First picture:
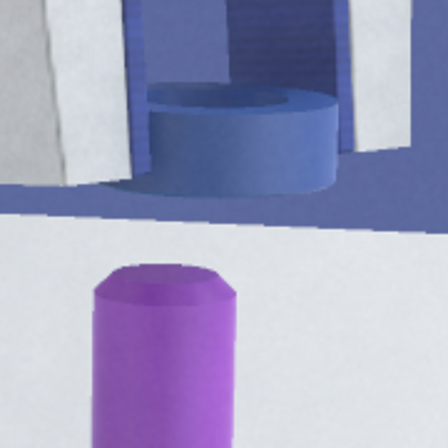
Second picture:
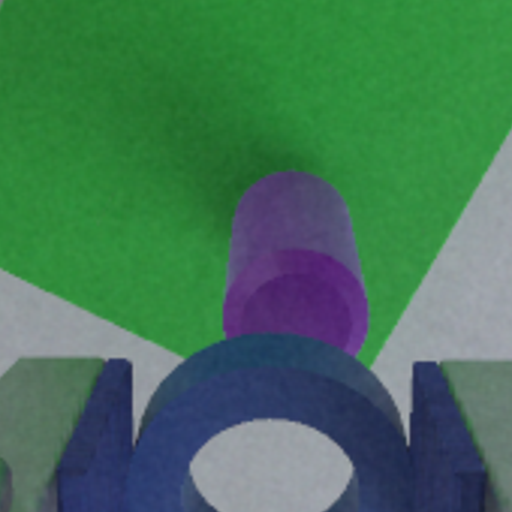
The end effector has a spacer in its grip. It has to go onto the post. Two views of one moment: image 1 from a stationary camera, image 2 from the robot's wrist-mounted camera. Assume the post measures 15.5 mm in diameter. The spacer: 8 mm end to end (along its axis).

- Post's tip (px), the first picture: (165, 273)
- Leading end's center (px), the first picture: (208, 178)
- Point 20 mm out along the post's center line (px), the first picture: (169, 88)
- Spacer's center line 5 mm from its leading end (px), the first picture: (209, 130)
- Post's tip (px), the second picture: (296, 325)
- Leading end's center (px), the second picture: (271, 456)
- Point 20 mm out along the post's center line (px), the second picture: (299, 408)
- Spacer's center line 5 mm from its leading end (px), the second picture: (271, 481)
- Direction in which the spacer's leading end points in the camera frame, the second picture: [0.01, -0.34, 0.94]
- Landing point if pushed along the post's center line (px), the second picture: (271, 405)
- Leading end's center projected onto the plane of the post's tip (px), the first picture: (205, 289)
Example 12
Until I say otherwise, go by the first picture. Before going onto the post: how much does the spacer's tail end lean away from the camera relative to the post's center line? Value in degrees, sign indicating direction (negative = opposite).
0
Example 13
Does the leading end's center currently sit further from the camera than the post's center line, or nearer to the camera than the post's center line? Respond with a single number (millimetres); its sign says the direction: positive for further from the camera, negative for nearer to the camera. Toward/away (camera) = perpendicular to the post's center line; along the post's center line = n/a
-8.4
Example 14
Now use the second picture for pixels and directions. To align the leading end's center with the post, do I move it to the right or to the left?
Right
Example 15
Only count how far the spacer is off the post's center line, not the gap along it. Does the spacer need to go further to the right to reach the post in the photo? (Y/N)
Y
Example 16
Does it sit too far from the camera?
Yes.
